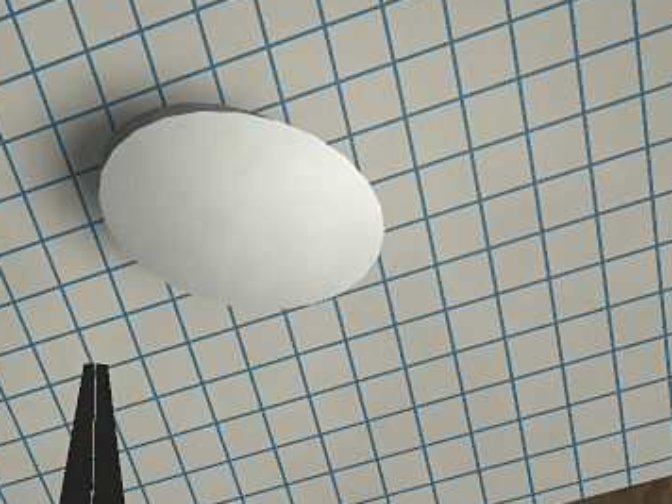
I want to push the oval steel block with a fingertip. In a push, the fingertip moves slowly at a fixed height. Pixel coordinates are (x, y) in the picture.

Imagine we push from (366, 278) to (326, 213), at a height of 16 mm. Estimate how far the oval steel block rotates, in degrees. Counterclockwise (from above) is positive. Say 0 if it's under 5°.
12

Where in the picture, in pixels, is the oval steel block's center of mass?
(229, 201)

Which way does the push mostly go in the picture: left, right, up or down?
up
